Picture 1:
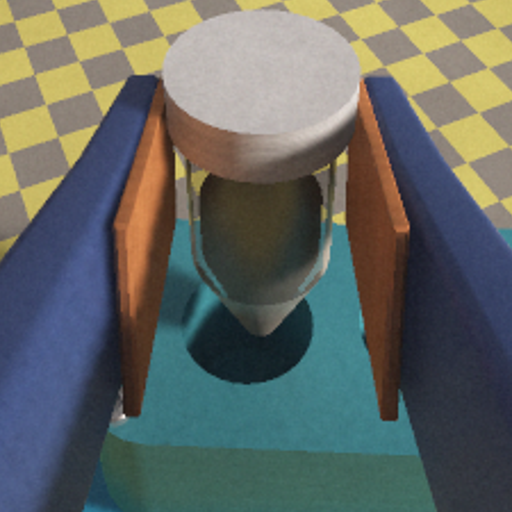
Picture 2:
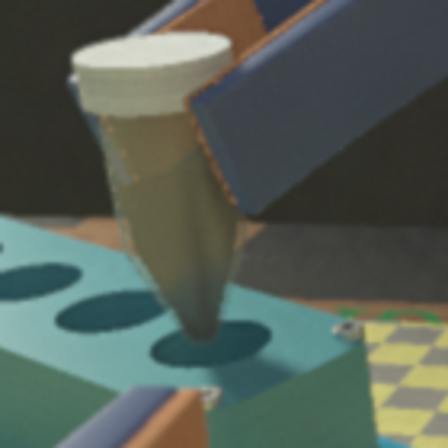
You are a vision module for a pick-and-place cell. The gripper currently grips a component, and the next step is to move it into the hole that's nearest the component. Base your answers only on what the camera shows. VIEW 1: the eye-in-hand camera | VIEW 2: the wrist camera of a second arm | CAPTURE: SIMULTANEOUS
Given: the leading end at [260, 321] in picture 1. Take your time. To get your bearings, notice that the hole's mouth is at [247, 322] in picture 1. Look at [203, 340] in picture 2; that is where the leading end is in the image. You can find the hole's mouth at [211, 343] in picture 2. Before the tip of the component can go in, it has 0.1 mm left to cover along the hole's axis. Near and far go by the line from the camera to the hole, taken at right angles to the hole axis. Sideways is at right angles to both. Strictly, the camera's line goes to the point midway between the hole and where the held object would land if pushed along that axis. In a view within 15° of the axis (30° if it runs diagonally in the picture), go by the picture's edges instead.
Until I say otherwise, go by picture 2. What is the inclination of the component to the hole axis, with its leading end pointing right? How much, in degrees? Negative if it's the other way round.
0
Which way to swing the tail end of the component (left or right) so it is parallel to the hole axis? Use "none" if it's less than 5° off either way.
none
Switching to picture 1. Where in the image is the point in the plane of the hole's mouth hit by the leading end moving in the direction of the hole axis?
[260, 322]
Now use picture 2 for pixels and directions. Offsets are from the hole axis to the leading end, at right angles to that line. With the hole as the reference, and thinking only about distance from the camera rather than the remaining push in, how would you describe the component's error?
Further from the camera than the target
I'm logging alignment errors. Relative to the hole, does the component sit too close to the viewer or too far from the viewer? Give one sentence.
It sits too far from the viewer.
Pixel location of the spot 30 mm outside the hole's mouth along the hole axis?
[186, 196]
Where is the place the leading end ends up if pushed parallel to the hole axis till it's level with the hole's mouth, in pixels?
[203, 340]
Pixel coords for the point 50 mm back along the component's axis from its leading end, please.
[159, 90]
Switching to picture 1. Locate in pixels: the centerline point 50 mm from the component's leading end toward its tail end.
[261, 107]
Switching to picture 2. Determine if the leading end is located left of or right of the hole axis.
Left
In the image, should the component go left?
No
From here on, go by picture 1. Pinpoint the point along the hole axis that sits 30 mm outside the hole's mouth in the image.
[245, 205]
